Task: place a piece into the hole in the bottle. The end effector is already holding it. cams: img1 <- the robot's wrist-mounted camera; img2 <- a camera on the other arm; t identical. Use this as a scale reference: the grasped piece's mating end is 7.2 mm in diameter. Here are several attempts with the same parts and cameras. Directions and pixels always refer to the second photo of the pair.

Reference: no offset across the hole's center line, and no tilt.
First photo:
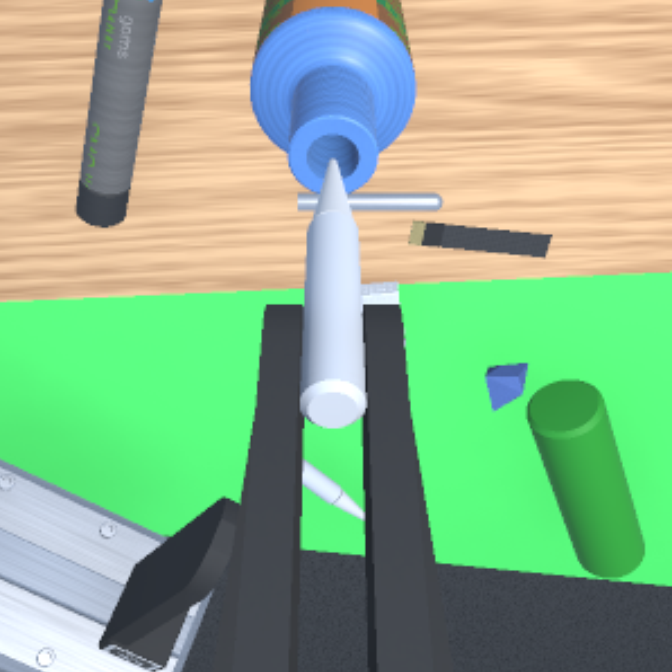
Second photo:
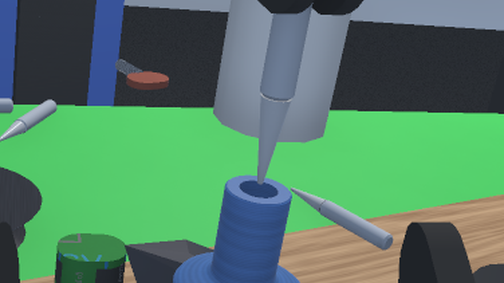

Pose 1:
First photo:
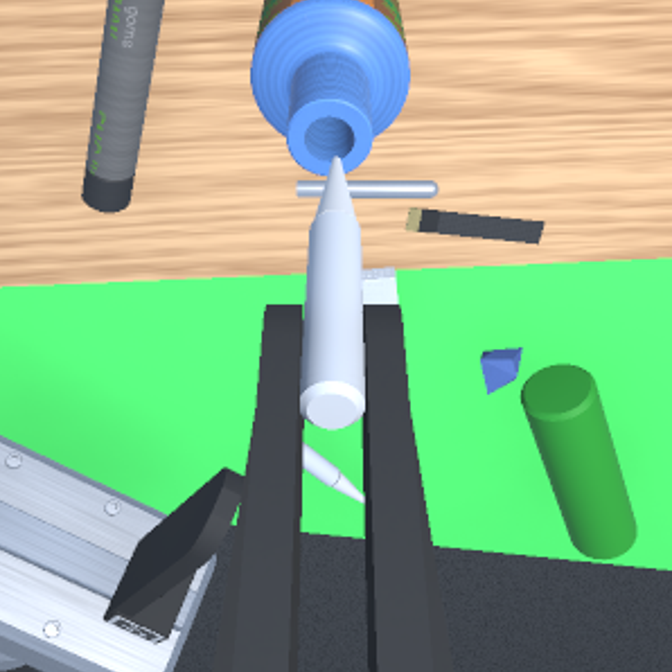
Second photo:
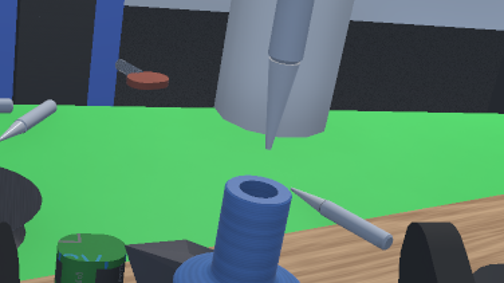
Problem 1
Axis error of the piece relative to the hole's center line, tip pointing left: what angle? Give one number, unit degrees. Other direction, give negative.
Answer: 0
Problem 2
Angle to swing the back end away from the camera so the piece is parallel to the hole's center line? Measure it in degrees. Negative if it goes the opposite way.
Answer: +1
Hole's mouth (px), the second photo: [258, 189]

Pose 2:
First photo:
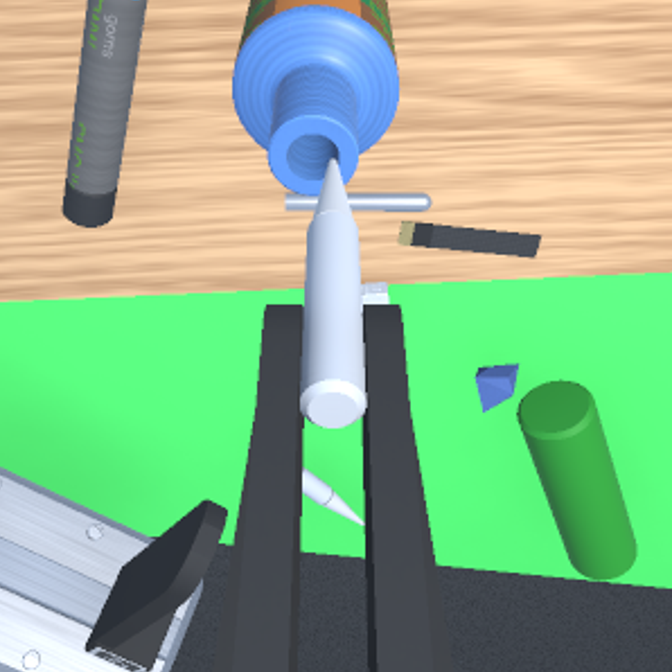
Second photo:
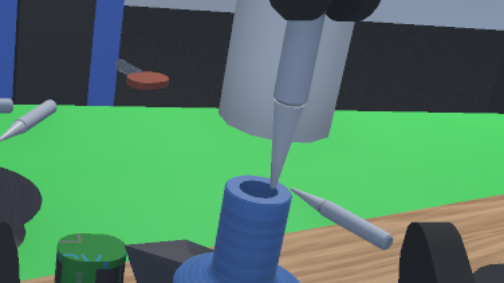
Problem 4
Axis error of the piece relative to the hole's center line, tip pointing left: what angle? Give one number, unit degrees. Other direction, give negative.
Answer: 0
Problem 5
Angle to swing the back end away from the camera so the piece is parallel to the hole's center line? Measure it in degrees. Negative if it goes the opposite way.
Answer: 0
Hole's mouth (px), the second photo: [258, 189]

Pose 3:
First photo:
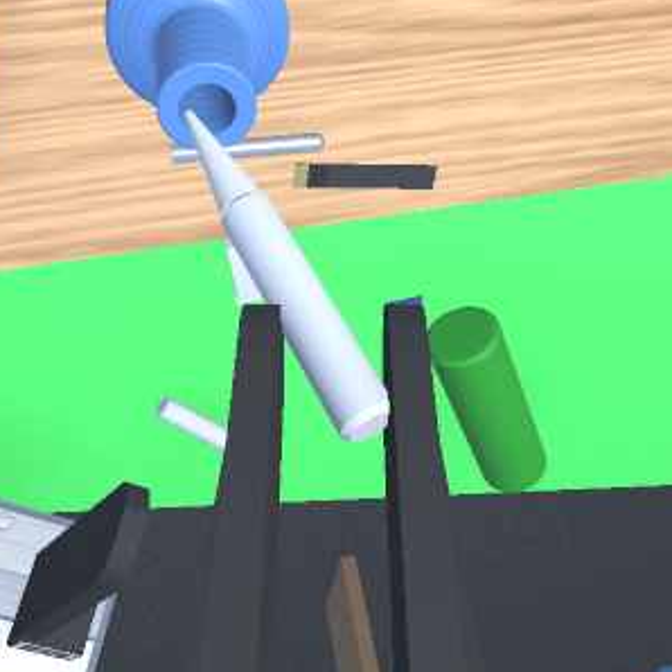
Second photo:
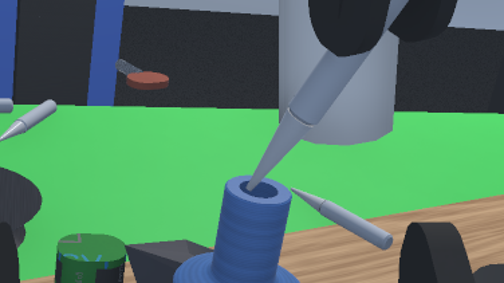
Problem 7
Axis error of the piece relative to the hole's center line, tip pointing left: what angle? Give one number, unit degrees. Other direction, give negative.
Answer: +23
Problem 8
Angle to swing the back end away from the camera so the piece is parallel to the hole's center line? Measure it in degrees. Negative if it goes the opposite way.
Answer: +1
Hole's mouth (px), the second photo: [258, 189]

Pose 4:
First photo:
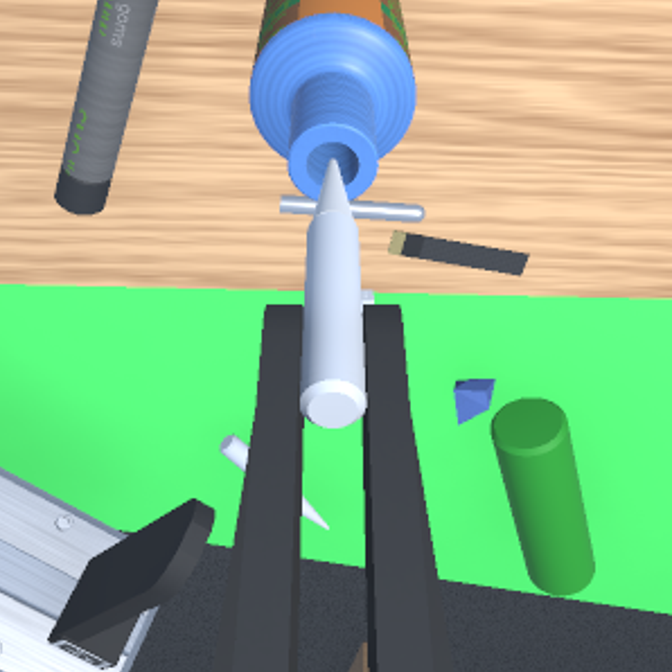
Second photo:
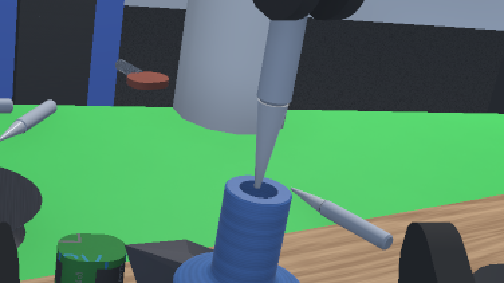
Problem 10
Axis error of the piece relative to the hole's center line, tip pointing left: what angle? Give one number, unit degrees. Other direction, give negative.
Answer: 0
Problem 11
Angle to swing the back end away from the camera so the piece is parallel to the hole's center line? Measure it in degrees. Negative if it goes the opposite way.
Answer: 0
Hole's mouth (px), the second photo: [258, 189]
